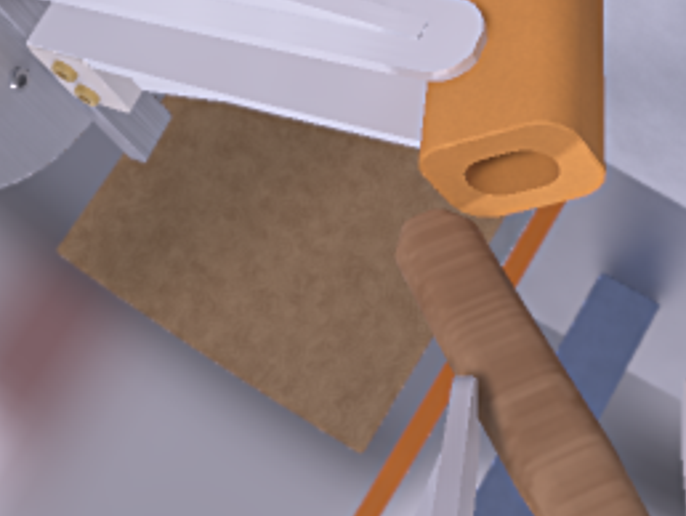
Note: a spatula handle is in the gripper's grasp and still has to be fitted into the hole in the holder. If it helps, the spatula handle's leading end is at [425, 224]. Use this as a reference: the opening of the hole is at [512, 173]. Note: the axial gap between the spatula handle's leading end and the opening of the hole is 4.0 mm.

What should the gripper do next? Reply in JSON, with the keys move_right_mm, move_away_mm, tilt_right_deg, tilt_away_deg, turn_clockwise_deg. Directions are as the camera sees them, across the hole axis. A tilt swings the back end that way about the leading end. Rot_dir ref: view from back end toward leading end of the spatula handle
{"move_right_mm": 10.6, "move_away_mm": -7.4, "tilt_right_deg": -26, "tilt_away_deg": 15, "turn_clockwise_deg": -24}

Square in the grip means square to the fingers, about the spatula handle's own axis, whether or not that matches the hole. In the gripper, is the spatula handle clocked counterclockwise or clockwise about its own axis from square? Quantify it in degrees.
3 degrees counterclockwise
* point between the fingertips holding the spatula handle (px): [580, 397]
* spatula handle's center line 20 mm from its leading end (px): [487, 335]
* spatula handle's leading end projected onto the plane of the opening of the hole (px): [428, 198]
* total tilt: 29 degrees
